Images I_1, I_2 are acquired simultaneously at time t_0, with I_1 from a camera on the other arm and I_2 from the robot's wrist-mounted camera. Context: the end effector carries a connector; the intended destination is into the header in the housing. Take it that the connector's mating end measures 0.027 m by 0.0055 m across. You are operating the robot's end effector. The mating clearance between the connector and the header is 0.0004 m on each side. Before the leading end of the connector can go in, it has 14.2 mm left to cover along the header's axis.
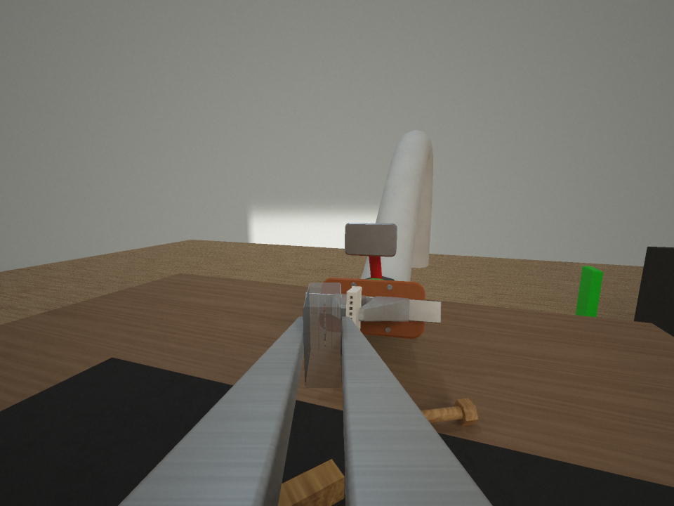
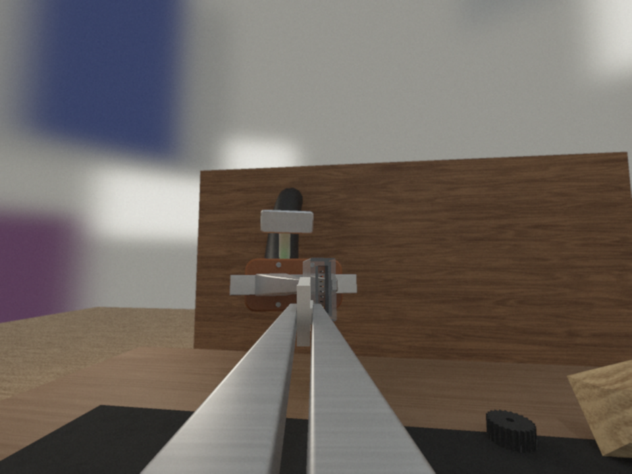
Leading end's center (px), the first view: [350, 316]
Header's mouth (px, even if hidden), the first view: [325, 317]
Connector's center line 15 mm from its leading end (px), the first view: [354, 311]
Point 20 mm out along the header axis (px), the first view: [326, 301]
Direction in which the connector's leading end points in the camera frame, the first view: [-0.20, 0.01, -0.98]
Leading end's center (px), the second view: [305, 302]
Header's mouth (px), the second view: [323, 289]
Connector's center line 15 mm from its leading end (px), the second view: [304, 311]
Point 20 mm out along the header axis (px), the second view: [332, 290]
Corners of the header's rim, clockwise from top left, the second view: [318, 265], [328, 265], [328, 313], [318, 313]
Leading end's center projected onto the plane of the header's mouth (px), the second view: [301, 300]
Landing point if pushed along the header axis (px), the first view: [351, 329]
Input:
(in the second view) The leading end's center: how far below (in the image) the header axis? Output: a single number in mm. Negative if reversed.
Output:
6
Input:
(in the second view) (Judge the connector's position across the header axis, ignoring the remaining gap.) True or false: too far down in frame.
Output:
True
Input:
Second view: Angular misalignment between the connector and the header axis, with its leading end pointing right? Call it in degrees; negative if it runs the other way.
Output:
11.5
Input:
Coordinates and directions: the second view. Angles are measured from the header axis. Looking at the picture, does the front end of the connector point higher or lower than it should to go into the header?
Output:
higher
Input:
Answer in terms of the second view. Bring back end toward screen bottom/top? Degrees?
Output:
Toward screen top, 13.4°
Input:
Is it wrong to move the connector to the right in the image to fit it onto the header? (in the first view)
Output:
Yes
